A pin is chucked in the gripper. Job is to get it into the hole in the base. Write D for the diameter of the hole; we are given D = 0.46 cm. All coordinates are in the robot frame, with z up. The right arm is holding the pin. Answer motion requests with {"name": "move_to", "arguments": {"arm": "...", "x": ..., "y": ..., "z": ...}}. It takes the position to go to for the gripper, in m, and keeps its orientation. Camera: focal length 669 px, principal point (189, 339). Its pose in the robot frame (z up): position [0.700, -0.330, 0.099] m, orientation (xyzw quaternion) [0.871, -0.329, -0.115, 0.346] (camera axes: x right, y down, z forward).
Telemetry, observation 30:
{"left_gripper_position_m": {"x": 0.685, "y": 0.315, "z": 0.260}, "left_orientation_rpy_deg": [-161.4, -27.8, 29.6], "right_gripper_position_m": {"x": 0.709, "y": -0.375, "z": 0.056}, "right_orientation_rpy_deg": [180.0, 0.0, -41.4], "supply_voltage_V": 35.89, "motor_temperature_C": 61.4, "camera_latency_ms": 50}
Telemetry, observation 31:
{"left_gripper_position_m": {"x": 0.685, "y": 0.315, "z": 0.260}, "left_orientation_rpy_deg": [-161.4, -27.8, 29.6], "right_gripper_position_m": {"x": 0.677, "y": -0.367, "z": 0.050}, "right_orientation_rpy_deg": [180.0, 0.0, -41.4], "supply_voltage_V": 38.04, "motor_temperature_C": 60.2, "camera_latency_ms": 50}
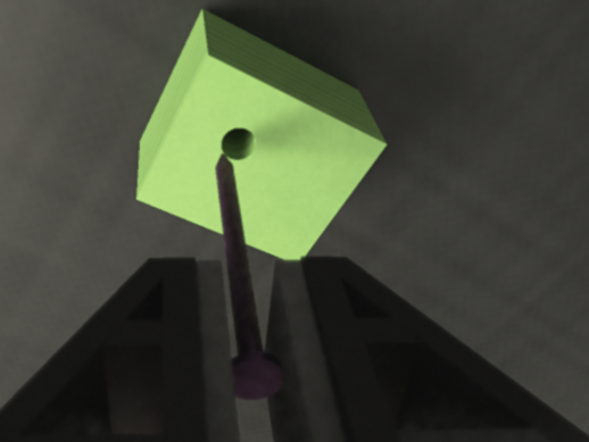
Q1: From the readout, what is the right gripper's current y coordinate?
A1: -0.367
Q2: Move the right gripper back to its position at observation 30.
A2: {"name": "move_to", "arguments": {"arm": "right", "x": 0.709, "y": -0.375, "z": 0.056}}
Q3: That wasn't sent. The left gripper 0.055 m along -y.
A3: {"name": "move_to", "arguments": {"arm": "left", "x": 0.685, "y": 0.260, "z": 0.260}}
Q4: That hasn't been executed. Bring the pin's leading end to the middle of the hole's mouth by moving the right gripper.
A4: {"name": "move_to", "arguments": {"arm": "right", "x": 0.679, "y": -0.368, "z": 0.048}}
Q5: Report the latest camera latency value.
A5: 50 ms
